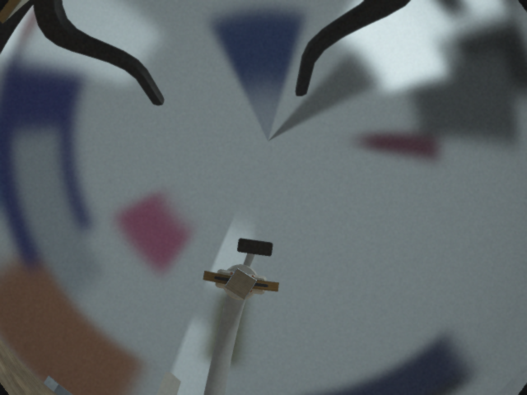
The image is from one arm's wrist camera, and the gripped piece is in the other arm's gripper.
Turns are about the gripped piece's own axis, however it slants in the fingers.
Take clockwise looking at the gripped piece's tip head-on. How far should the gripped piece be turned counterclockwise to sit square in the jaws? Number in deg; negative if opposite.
24

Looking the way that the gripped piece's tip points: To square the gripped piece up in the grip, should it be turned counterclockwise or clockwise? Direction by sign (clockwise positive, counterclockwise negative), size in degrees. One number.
24
